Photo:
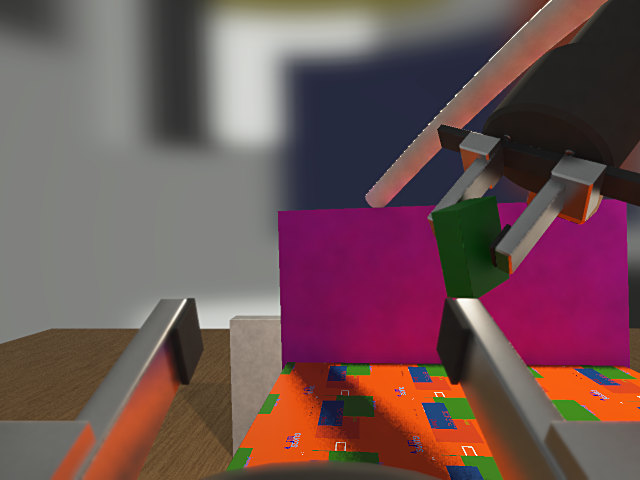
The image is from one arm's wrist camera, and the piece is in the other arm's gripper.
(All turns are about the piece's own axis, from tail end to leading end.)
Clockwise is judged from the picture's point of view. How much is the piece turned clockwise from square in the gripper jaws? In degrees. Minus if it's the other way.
-27
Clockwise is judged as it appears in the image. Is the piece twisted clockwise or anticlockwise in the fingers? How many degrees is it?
27 degrees anticlockwise
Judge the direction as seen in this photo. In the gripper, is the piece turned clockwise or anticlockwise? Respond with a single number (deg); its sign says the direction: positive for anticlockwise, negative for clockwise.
27
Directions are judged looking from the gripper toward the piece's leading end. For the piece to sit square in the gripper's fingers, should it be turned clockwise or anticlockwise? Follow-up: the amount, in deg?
27 degrees anticlockwise
